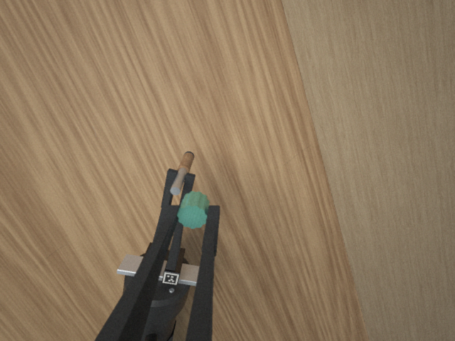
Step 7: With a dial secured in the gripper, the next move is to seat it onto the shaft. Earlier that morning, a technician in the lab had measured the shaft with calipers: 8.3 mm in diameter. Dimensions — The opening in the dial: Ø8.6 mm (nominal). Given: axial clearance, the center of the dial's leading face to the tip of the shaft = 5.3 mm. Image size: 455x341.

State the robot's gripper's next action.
Move the dial 19.0 mm to the left and 1.6 mm nearer to the camera. Then guide it straight on.
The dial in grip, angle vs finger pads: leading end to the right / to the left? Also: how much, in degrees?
left, 1°
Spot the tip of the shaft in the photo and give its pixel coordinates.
[175, 191]
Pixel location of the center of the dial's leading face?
[196, 202]
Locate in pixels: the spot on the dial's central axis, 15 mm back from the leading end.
[193, 214]
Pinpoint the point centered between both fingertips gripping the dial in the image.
[194, 208]
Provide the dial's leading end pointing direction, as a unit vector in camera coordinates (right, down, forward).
[0.01, -0.45, 0.89]
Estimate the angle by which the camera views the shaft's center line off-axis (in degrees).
37°
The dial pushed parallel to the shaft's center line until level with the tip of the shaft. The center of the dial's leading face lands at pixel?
[196, 198]
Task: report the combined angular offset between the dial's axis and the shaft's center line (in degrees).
2°
